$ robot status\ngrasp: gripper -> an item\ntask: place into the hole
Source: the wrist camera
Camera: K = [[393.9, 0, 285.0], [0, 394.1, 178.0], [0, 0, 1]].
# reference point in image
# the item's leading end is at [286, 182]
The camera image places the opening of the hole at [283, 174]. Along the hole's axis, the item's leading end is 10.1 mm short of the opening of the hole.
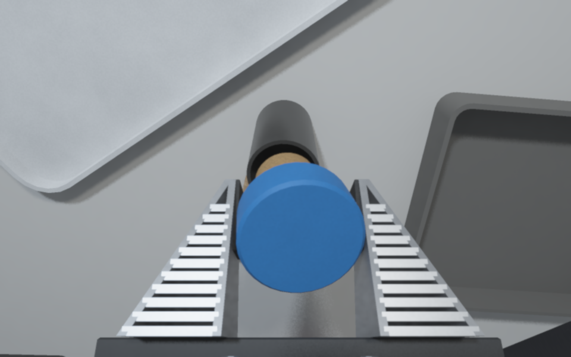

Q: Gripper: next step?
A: Tilt the item's back end 6° left and 4° away from the camera, pivoting on its tip. Move the item 1.0 mm left and 1.9 mm away from the camera. Then push it straight in.

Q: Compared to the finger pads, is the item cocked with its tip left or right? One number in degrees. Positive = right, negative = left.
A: -6
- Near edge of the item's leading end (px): [286, 152]
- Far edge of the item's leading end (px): [286, 210]
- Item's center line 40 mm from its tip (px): [301, 240]
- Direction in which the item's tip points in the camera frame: [-0.11, -0.38, 0.92]
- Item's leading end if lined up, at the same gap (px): [283, 187]
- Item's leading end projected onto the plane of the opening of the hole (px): [286, 170]
